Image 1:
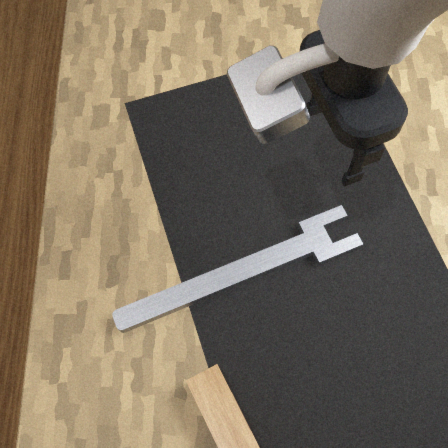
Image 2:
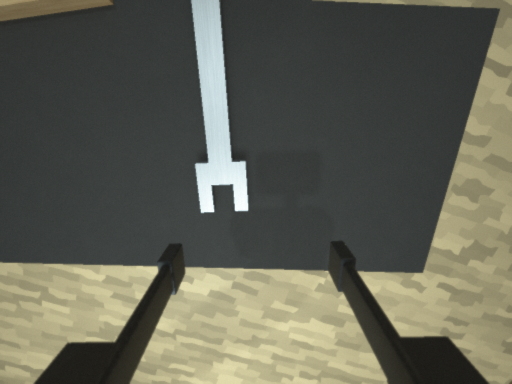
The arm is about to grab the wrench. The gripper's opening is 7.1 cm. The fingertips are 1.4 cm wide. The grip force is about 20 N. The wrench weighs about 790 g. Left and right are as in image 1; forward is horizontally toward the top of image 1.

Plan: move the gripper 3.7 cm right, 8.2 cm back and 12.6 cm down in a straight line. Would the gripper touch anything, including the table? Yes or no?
No
